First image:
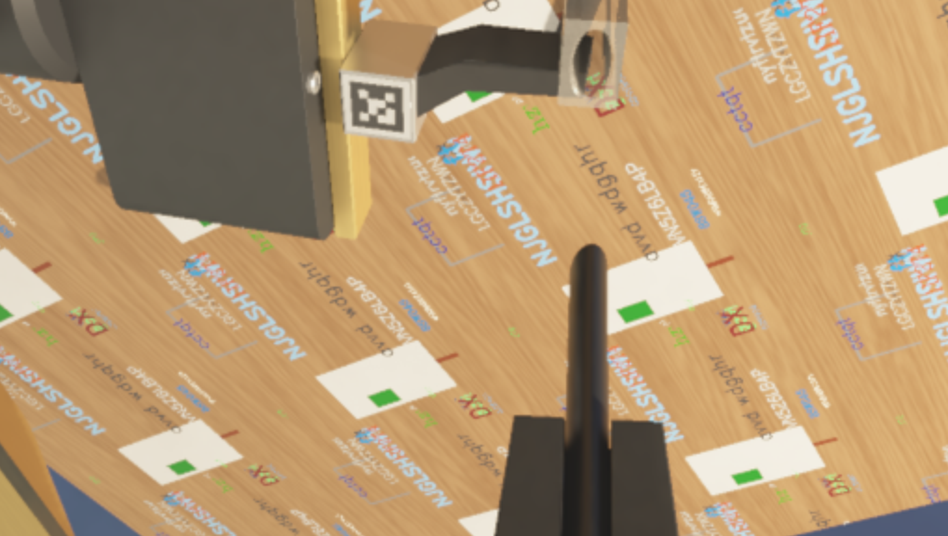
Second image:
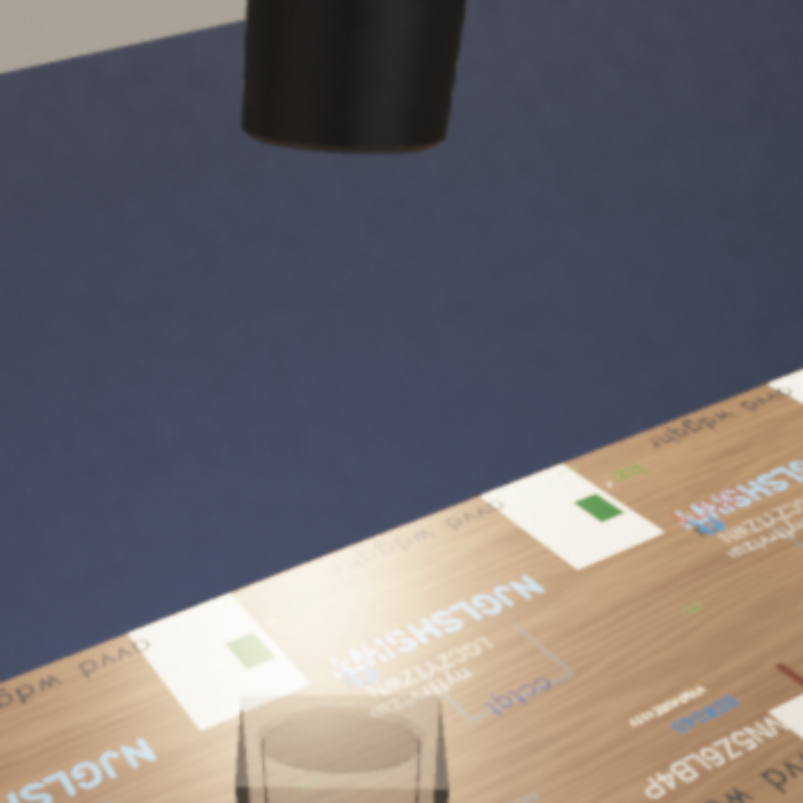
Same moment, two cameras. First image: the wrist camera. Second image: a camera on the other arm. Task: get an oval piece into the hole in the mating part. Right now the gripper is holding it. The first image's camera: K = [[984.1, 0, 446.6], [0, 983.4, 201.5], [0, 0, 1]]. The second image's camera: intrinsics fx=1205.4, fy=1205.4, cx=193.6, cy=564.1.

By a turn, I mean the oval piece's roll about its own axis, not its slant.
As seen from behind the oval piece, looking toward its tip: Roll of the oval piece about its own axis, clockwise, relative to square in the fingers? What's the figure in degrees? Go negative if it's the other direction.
5

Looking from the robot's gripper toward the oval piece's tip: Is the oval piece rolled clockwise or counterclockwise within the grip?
Clockwise

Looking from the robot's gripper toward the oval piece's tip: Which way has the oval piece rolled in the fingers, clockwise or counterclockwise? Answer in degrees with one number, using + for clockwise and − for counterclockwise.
5

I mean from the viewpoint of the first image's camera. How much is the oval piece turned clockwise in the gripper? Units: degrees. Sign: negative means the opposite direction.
5
